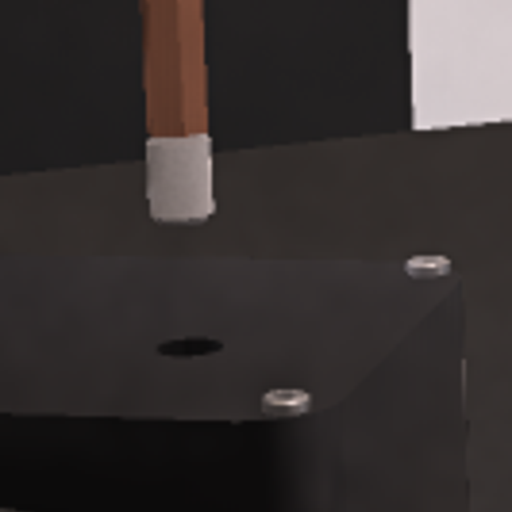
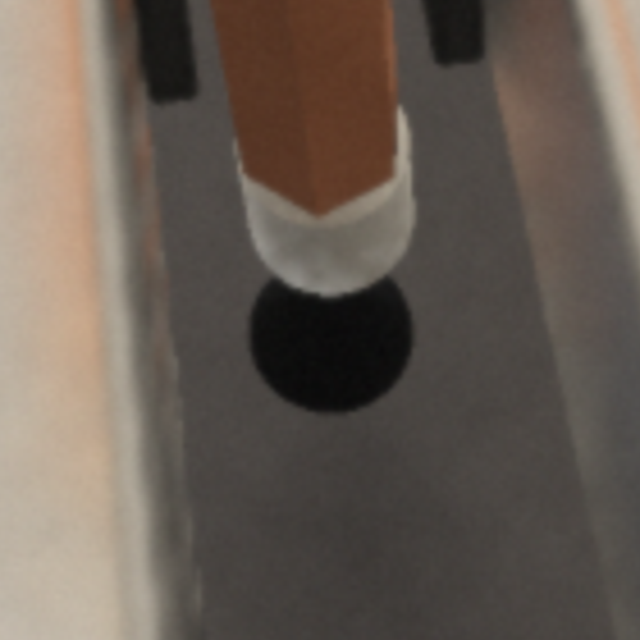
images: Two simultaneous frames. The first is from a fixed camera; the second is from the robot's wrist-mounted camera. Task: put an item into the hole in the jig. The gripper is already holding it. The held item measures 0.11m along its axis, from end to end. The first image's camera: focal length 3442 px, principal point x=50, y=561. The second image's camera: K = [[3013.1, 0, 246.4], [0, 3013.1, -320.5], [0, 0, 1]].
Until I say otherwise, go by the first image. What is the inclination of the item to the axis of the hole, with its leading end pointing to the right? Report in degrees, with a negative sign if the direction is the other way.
-1
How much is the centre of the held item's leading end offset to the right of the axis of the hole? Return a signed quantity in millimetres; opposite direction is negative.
0
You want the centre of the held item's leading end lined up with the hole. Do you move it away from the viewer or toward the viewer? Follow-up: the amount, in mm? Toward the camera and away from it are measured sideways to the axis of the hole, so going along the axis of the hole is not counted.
0 mm
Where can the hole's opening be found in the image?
x=189, y=347
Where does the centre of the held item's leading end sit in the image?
x=181, y=221
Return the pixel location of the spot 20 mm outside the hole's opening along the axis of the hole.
x=180, y=189
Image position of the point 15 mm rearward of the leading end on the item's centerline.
x=176, y=99
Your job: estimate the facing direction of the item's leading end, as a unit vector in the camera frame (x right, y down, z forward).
[0.06, 0.96, 0.29]
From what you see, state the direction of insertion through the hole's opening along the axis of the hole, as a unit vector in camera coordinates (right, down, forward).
[0.07, 0.95, 0.31]
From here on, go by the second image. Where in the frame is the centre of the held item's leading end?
x=332, y=222
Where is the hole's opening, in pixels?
x=330, y=332
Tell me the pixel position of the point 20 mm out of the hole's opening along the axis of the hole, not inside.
x=324, y=194
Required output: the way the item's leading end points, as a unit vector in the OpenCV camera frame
[0.07, 0.50, 0.86]
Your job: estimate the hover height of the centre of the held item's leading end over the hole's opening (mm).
16
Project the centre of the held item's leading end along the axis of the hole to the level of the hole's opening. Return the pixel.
x=337, y=331
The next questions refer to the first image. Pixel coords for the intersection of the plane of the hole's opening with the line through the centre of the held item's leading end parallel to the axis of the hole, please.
x=189, y=348
